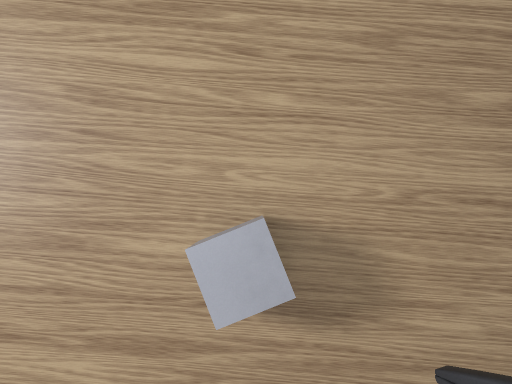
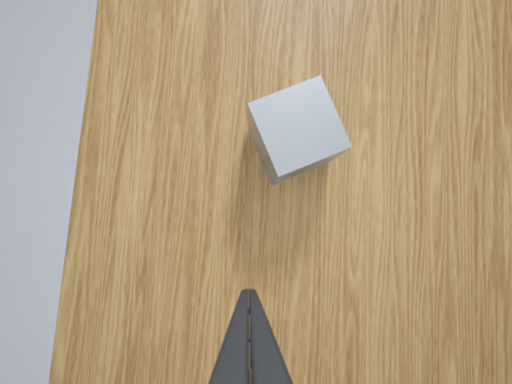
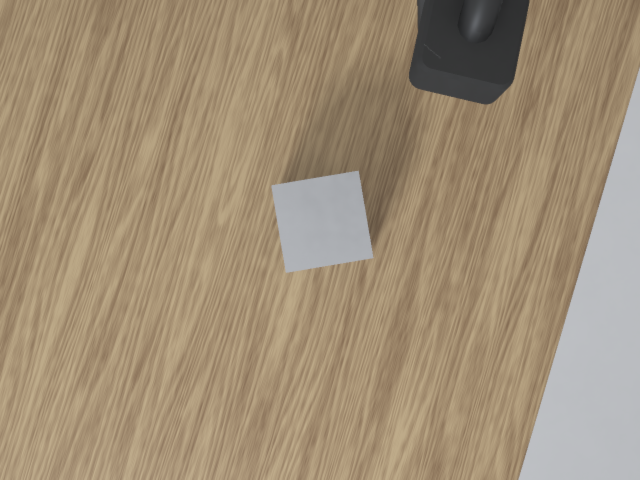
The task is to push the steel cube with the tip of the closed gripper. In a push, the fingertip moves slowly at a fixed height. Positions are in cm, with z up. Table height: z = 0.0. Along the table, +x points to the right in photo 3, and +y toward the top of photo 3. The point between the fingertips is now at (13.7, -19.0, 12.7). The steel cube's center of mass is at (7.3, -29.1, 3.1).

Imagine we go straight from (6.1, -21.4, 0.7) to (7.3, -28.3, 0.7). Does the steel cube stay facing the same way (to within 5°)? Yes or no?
Yes
